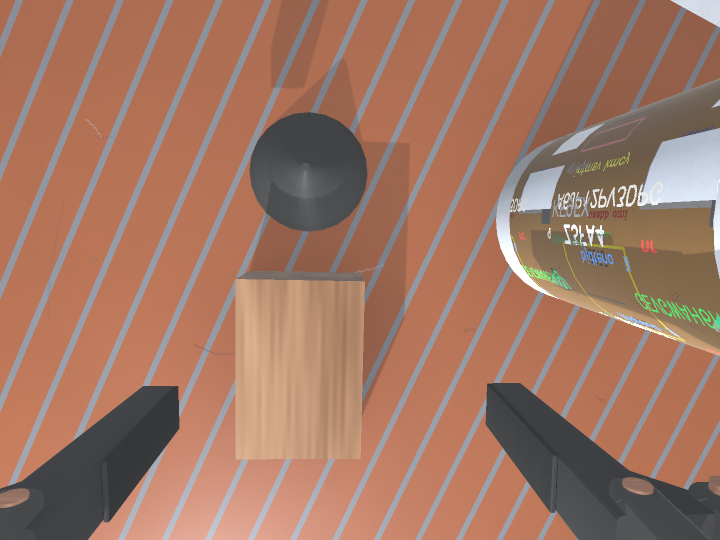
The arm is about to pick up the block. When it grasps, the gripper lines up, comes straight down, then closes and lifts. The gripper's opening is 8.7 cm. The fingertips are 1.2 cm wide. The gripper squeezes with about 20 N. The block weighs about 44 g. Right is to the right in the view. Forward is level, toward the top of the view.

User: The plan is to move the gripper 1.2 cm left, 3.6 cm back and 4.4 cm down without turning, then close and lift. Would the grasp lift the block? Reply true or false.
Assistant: false

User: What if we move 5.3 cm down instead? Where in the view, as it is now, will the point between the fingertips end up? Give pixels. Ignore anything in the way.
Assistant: (335, 354)

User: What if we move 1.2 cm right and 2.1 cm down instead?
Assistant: (370, 380)
